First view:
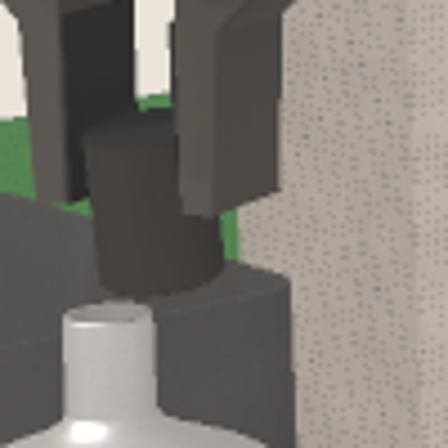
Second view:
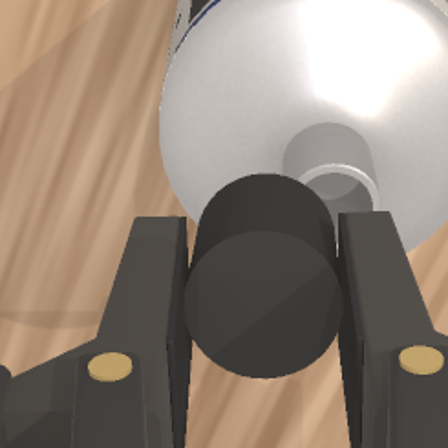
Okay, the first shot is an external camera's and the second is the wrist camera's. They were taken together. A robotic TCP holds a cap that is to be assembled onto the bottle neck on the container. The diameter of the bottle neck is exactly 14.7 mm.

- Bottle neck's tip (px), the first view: [107, 313]
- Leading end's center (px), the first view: [162, 273]
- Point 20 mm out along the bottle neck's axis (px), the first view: [102, 193]
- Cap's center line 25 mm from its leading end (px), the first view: [146, 129]
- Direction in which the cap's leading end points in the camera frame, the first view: [0.05, 0.97, 0.24]
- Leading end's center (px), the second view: [266, 239]
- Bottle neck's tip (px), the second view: [333, 208]
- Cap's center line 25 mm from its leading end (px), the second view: [263, 305]
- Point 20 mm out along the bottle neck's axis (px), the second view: [342, 274]
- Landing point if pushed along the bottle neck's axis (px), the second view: [265, 217]
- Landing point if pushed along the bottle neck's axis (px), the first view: [164, 316]
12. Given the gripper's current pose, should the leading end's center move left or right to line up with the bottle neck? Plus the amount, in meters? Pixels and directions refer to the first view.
Left, 0.0091 m
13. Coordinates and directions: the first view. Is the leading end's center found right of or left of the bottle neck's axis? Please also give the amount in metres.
Right, 0.0091 m
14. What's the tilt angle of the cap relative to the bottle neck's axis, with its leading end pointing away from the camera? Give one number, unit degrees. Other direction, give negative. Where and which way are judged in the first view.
7.4
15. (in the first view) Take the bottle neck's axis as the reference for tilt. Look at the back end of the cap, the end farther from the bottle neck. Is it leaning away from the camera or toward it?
Toward it
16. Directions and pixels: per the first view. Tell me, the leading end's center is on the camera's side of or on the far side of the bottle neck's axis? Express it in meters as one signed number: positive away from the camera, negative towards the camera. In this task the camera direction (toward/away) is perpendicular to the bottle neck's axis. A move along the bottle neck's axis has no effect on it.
-0.0051
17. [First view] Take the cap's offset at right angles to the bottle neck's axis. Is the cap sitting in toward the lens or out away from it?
in
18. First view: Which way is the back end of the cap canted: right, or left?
It's canted left.
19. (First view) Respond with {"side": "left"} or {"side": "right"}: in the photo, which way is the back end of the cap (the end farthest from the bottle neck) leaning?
{"side": "left"}
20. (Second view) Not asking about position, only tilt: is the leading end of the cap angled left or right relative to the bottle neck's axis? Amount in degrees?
Right, 0.8°
